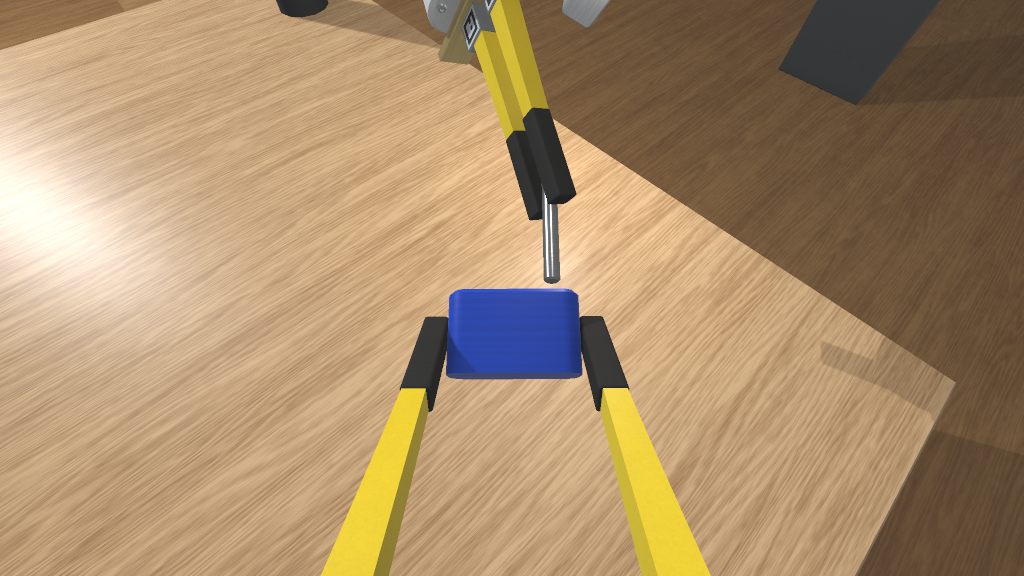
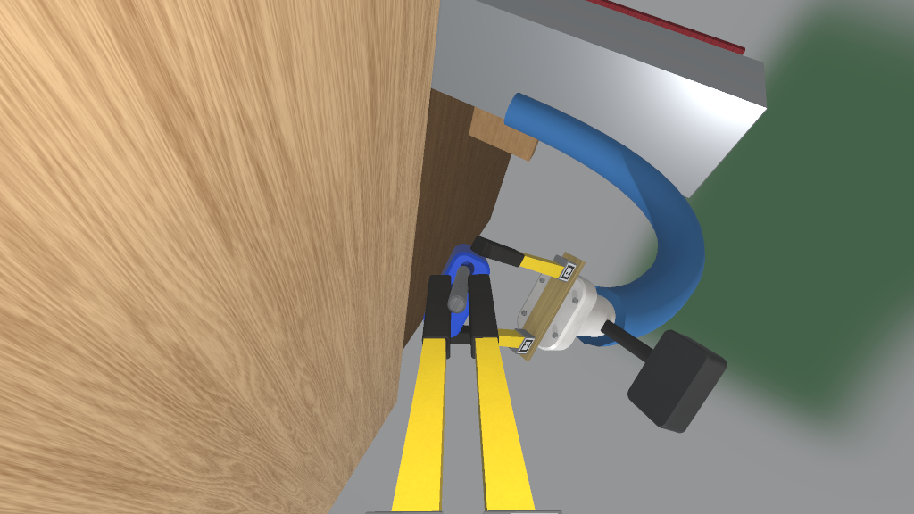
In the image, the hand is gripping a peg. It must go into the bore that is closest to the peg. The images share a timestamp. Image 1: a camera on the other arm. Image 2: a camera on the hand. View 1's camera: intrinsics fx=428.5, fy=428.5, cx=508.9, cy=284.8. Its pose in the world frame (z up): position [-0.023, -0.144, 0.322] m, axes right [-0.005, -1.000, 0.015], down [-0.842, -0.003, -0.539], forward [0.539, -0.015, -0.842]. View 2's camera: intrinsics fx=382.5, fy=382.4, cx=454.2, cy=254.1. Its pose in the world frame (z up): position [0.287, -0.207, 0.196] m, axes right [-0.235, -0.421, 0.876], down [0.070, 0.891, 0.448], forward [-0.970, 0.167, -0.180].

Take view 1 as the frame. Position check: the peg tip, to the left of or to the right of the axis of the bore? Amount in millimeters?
1.3 mm left
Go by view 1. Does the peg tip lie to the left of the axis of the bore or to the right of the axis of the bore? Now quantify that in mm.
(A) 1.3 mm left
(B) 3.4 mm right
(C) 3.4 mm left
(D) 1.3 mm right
A
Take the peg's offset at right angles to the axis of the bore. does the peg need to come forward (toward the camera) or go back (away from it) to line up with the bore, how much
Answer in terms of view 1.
forward, 1.8 mm
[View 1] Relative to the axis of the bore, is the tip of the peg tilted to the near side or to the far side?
Near side
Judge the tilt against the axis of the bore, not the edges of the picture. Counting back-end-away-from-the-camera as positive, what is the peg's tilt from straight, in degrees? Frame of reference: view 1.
3.8 degrees
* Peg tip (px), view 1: [552, 281]
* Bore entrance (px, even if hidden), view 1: [555, 297]
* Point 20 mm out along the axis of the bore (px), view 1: [554, 253]
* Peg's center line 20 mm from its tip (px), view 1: [550, 240]
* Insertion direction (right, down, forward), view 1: [0.00, 0.95, -0.31]
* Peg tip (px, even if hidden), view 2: [463, 271]
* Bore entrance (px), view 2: [467, 268]
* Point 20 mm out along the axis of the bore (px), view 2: [468, 277]
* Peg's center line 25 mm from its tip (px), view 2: [461, 281]
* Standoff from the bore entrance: 7.6 mm
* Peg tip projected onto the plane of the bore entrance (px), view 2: [463, 269]
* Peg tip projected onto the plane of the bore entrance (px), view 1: [552, 298]
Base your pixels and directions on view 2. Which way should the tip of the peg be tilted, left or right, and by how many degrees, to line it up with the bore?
Left, 3.0 degrees
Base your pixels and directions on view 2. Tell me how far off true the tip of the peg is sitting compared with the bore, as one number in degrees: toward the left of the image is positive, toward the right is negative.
-3.0°
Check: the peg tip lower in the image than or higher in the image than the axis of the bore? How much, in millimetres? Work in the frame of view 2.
0.1 mm lower
